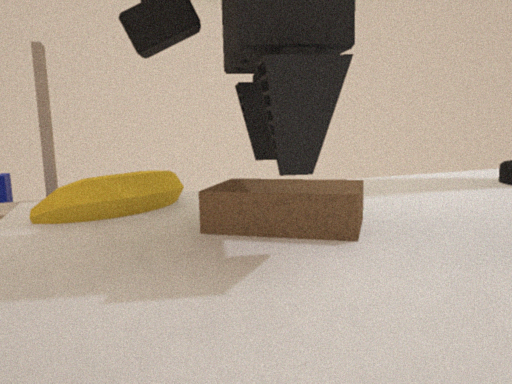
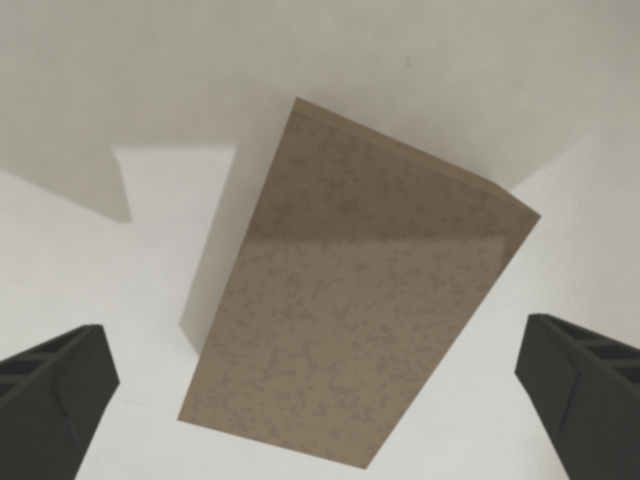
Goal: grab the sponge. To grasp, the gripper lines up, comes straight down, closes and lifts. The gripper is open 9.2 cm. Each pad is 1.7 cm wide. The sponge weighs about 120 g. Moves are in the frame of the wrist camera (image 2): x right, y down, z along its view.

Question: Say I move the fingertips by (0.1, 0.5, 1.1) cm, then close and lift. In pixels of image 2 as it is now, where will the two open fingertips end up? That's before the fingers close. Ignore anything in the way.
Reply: (139, 360) and (502, 350)

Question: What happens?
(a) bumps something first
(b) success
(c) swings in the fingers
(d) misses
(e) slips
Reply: d
